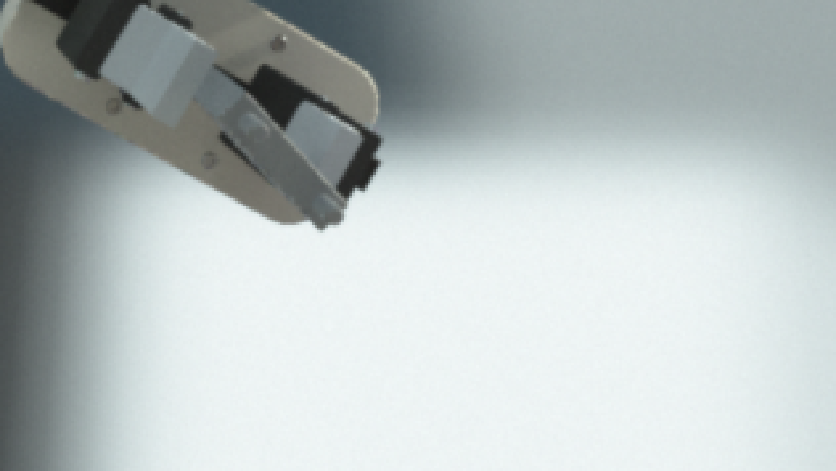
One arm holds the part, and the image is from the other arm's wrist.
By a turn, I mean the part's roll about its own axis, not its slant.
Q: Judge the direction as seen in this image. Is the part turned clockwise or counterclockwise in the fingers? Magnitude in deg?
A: Clockwise, 17 degrees

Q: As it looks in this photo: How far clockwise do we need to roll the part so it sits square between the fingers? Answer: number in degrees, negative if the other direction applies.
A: -17

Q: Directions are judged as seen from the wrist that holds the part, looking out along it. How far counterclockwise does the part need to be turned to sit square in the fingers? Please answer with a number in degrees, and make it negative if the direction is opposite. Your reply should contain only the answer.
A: -17

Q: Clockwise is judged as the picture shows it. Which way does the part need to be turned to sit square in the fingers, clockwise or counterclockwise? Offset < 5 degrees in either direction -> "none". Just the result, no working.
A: Counterclockwise
